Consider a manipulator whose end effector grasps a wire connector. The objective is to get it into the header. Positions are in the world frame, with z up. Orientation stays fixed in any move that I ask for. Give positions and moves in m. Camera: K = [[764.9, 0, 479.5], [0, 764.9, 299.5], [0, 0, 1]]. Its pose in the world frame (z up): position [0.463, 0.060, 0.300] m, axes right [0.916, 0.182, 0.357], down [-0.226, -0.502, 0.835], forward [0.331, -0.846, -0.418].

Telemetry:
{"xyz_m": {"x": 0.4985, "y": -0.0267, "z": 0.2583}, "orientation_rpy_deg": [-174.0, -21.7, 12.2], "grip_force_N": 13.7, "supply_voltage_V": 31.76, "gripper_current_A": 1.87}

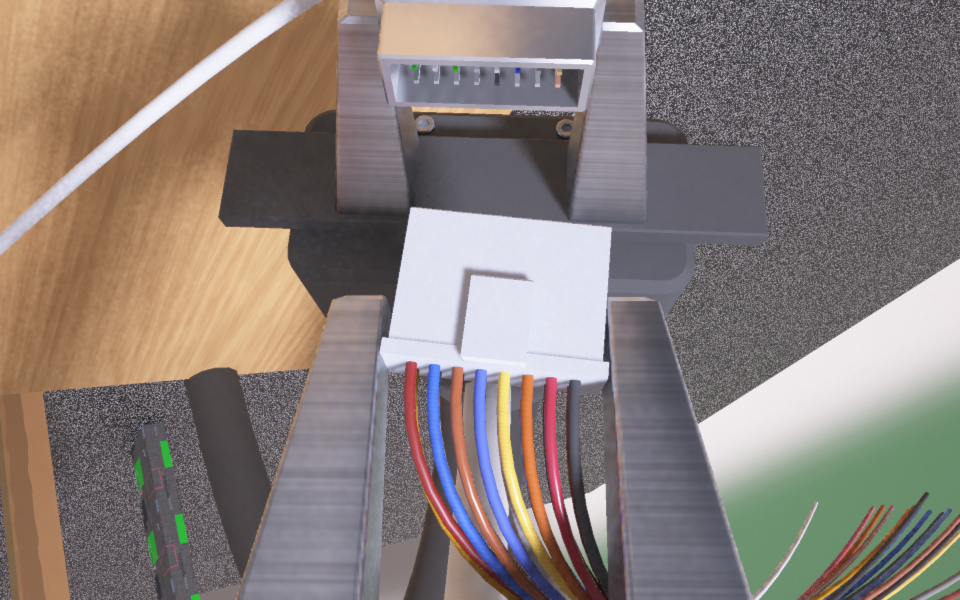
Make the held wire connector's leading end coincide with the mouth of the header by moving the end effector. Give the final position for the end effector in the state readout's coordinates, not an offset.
{"x": 0.5020, "y": -0.0208, "z": 0.2372}

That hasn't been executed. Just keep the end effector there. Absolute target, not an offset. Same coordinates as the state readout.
{"x": 0.4985, "y": -0.0267, "z": 0.2583}

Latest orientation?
[-174.0, -21.7, 12.2]
